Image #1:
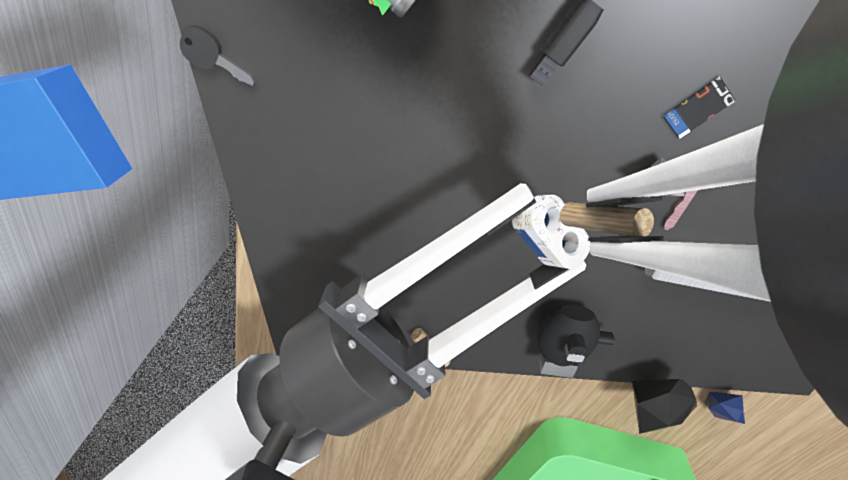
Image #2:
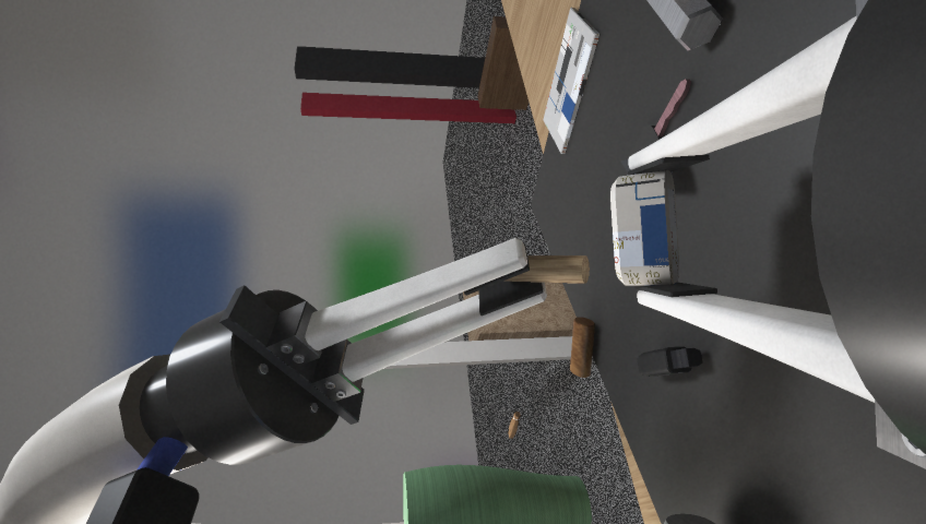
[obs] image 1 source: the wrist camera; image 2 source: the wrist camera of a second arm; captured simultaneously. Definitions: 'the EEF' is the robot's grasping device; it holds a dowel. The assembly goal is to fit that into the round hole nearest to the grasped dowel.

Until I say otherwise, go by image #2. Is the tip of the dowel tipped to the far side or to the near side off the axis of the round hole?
far side
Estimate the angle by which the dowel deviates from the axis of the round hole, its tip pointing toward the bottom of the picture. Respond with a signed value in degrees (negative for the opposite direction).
3
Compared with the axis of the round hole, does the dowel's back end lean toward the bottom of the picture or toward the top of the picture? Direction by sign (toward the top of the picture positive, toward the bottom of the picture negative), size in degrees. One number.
3
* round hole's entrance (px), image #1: [554, 220]
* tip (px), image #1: [569, 214]
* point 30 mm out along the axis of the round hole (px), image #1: [604, 221]
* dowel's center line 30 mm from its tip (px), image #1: [625, 221]
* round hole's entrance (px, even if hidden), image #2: [620, 255]
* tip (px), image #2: [585, 269]
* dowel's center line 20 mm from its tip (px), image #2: [536, 268]
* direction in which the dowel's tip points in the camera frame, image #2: [0.87, 0.01, -0.50]
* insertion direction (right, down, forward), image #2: [0.84, -0.05, -0.54]
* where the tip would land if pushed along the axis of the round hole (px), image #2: [620, 268]
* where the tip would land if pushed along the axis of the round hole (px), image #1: [548, 214]
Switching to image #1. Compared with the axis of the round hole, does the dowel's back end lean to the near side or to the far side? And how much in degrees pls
far side, 1°
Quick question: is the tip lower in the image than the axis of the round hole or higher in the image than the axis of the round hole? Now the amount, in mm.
higher, 3 mm
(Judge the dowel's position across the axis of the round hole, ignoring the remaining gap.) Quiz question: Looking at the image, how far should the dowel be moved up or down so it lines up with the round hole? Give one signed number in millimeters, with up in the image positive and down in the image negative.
-3 mm
